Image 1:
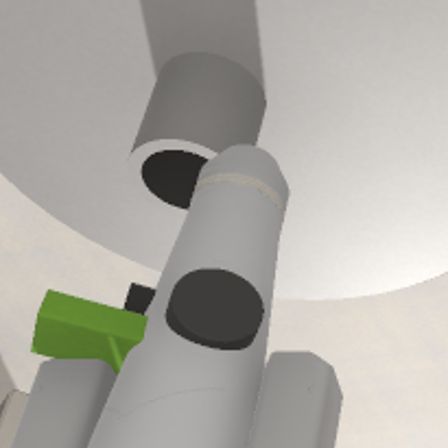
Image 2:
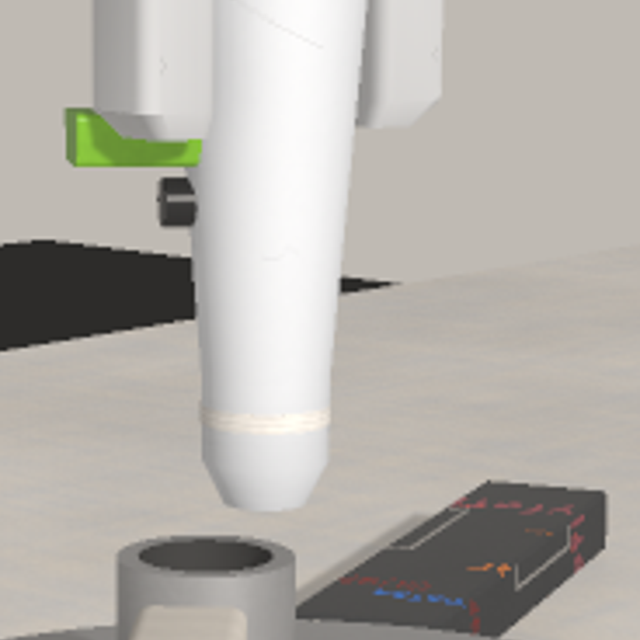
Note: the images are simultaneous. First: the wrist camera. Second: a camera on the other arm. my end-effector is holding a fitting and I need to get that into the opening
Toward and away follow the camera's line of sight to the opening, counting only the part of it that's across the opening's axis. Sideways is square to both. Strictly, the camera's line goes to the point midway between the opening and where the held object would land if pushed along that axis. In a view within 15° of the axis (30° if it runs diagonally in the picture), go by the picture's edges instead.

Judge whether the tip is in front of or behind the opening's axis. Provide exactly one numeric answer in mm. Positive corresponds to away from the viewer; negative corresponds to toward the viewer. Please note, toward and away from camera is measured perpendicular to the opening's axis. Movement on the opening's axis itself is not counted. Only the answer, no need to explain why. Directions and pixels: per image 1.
-8.1
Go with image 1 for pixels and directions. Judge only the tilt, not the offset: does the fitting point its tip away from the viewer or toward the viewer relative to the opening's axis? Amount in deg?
0°
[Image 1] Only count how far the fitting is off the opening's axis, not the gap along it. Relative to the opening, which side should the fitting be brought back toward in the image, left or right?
Left
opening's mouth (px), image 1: (185, 181)
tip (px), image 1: (250, 165)
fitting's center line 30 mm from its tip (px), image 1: (194, 375)
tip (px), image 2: (264, 501)
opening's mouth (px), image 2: (205, 555)
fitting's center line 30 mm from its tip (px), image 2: (268, 111)
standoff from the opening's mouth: 2.1 mm
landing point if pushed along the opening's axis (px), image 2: (264, 527)
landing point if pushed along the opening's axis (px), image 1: (253, 152)
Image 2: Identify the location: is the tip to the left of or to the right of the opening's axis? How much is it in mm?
right, 4.4 mm
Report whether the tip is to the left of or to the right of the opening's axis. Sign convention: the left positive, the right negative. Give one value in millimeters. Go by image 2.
-4.4
